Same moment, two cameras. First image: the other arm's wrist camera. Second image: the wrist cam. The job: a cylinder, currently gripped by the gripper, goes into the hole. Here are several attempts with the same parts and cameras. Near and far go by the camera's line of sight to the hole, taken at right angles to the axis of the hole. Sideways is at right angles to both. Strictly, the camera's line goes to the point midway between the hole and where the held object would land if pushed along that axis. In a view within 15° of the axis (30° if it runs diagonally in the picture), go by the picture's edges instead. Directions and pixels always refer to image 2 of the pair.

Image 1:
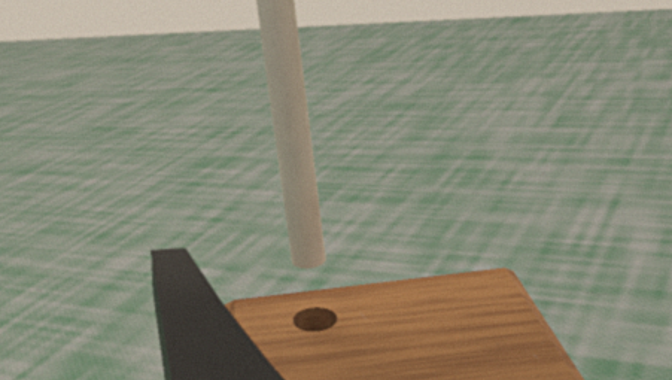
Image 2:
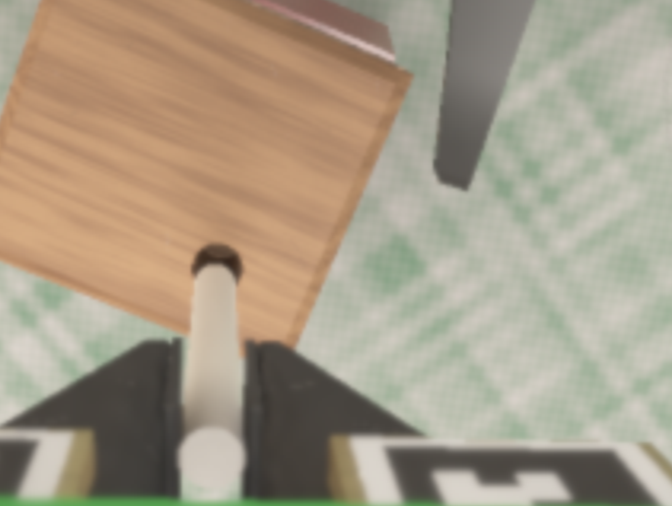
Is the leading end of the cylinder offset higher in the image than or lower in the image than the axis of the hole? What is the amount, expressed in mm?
lower, 0.1 mm

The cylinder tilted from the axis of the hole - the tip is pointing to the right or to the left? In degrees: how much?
left, 2°

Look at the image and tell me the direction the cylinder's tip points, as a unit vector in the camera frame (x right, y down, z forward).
[-0.02, -0.32, 0.95]

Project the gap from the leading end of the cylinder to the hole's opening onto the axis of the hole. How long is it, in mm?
10.1 mm

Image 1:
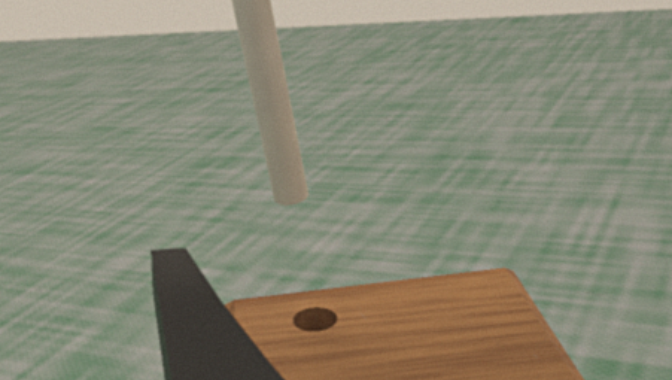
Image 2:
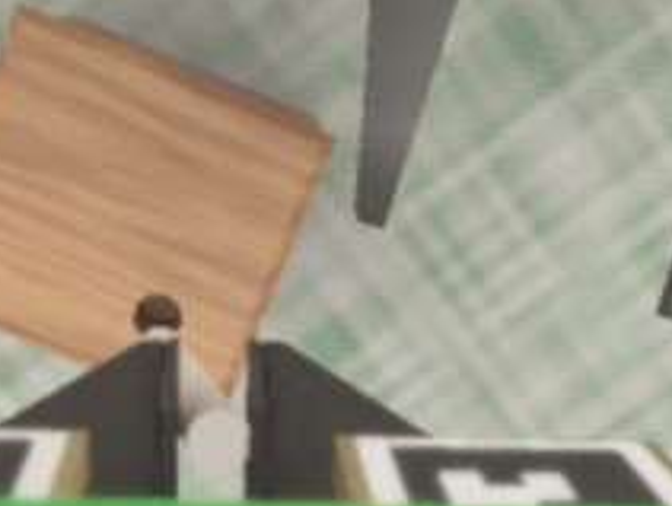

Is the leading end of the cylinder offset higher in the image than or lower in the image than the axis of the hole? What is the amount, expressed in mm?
lower, 1.2 mm

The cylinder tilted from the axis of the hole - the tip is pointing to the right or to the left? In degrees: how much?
left, 6°

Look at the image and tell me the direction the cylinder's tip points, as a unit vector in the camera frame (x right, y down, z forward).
[-0.12, -0.19, 0.97]

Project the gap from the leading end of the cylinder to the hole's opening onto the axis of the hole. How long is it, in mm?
20.4 mm

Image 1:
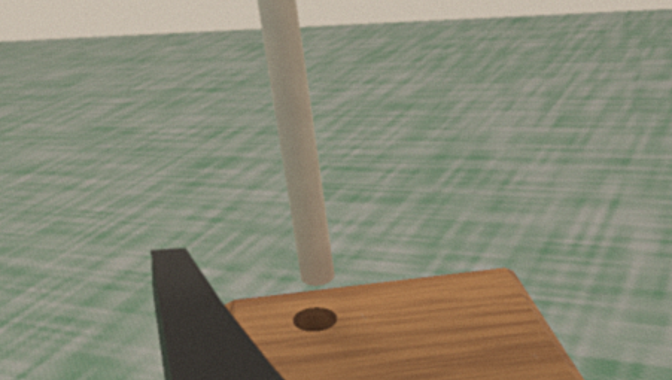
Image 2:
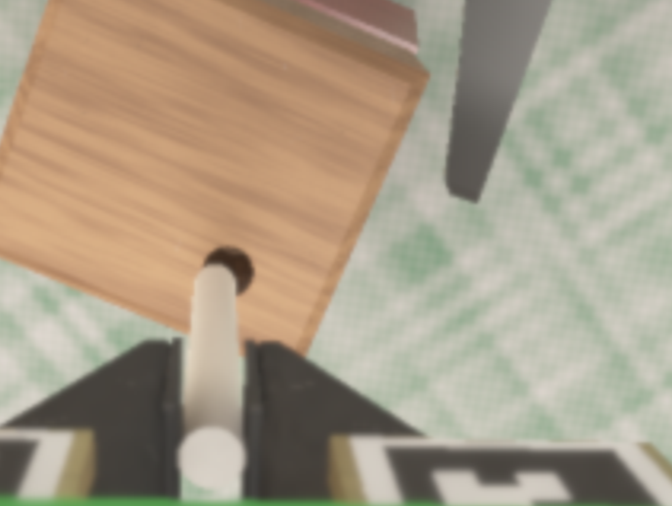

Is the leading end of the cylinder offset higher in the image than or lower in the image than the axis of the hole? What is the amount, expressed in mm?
lower, 0.1 mm

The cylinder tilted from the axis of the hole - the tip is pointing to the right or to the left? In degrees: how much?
left, 4°

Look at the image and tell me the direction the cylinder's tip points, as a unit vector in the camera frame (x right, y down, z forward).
[-0.02, -0.32, 0.95]

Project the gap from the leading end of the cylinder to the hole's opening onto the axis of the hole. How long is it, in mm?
7.0 mm

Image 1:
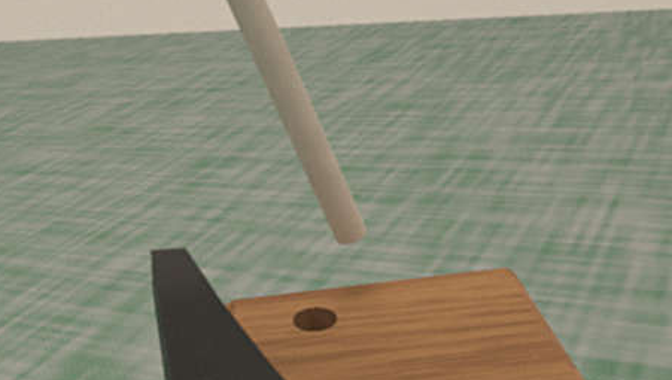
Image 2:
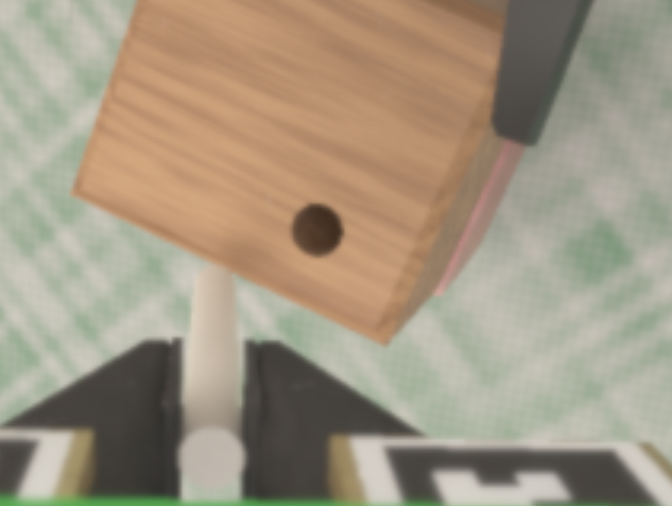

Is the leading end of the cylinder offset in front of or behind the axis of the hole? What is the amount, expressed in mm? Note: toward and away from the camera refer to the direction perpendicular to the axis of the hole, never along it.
behind, 12.0 mm

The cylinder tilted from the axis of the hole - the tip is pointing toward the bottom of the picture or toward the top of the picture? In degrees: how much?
up, 10°

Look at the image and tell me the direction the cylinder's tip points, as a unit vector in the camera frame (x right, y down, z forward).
[-0.02, -0.32, 0.95]

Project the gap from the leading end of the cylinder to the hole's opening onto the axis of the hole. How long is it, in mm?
8.5 mm

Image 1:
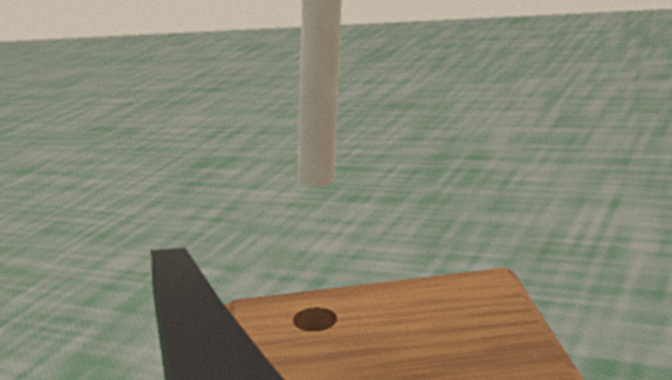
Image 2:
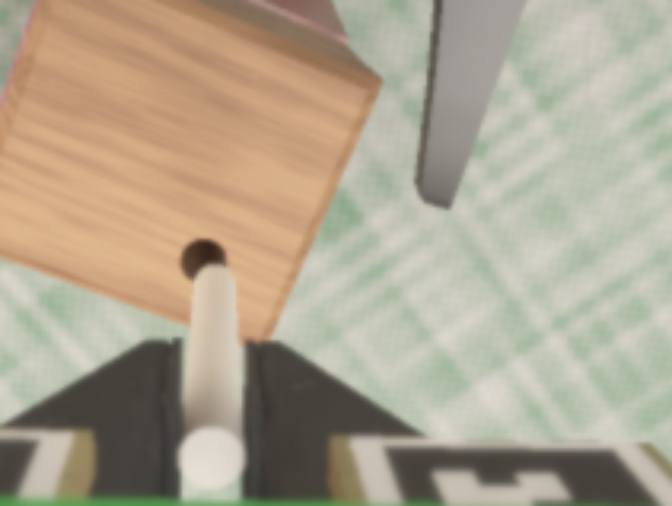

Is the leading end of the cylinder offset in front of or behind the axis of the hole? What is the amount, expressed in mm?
in front, 4.2 mm

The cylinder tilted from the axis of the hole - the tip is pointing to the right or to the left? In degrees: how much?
right, 3°

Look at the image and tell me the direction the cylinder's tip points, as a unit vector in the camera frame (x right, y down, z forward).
[-0.02, -0.32, 0.95]

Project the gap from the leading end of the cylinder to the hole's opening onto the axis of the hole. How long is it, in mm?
24.9 mm
